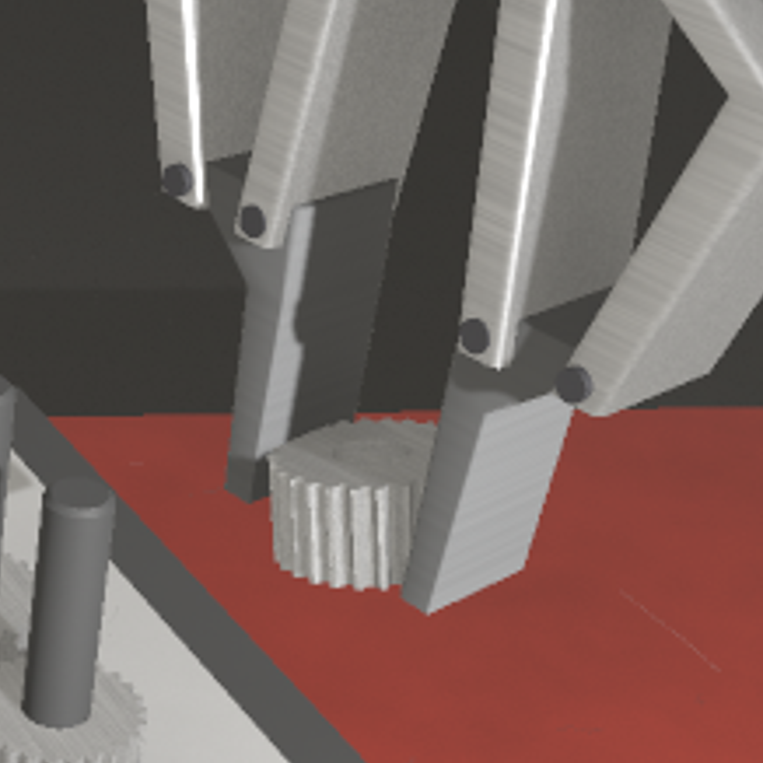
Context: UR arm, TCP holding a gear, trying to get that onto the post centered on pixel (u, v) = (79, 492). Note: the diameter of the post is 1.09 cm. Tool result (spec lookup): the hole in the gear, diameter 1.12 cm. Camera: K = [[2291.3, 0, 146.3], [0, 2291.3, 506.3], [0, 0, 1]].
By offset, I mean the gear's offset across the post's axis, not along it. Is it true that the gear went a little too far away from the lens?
No
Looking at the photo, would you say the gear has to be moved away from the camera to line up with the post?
Yes
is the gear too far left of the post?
no
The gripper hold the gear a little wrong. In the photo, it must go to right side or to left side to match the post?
Left side
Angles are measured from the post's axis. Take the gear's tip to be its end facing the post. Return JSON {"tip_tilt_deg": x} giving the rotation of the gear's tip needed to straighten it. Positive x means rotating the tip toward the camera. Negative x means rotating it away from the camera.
{"tip_tilt_deg": -9}
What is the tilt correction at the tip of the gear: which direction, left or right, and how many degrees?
Left, 11°
